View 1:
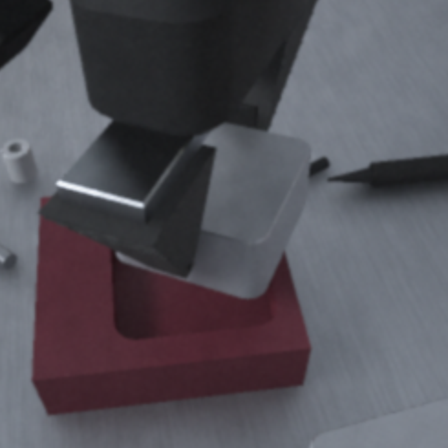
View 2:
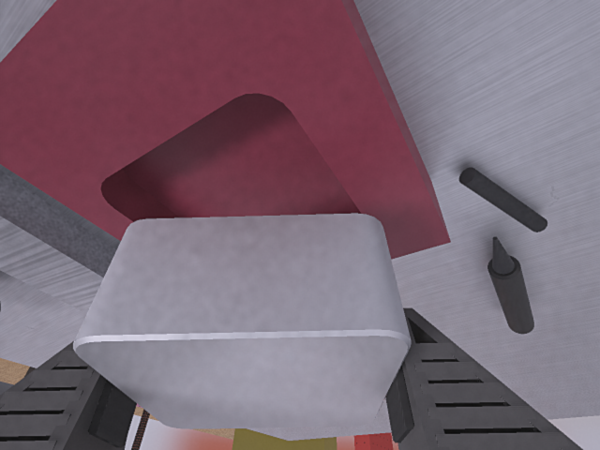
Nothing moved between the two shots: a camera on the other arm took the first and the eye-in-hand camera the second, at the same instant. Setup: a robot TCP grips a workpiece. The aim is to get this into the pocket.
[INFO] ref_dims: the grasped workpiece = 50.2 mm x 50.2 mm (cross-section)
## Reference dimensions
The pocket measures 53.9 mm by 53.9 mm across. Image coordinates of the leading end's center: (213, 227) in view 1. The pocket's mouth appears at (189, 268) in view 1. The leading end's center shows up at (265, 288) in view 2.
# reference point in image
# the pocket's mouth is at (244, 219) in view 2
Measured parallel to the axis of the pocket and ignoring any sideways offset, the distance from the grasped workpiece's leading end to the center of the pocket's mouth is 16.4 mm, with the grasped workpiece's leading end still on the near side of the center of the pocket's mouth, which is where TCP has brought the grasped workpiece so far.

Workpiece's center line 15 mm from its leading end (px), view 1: (212, 193)
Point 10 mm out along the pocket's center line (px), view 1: (188, 249)
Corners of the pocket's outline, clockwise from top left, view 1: (109, 220), (252, 204), (281, 323), (114, 342)
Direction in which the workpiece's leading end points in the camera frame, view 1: [0.05, 0.67, 0.74]
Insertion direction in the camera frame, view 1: [0.04, 0.62, 0.78]
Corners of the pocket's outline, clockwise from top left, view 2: (87, 189), (267, 77), (383, 245), (232, 291)
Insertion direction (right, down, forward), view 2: [0.05, -0.75, 0.66]
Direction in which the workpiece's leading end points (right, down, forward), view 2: [-0.01, -0.73, 0.69]
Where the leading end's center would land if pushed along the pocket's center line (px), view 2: (272, 235)
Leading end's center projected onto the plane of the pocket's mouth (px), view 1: (213, 259)

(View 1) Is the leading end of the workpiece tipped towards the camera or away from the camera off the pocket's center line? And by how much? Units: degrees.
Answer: 4 degrees towards

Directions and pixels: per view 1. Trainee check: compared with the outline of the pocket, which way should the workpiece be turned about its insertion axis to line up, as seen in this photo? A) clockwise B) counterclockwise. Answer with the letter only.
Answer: B

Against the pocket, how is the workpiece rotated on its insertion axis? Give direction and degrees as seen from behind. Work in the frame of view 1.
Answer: Clockwise 30°

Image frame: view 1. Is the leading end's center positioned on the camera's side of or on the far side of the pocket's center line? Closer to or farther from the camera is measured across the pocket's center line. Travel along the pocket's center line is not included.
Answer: Far side

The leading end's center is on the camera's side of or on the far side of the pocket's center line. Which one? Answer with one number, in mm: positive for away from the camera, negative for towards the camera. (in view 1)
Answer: 3.4
